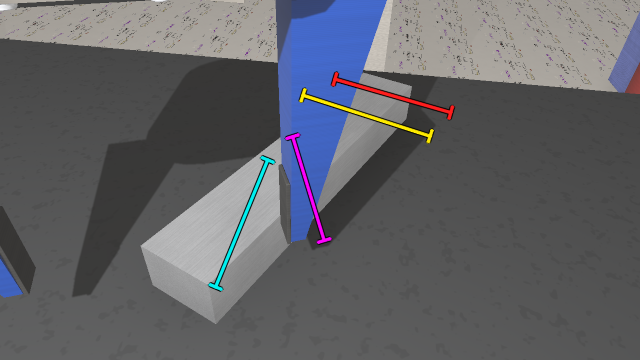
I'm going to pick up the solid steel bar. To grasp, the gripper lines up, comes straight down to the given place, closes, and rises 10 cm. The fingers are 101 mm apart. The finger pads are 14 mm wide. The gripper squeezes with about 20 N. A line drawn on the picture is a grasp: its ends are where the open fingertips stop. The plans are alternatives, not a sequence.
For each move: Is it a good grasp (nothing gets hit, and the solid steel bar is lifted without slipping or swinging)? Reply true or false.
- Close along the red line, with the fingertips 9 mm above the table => false
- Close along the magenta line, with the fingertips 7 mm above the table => false
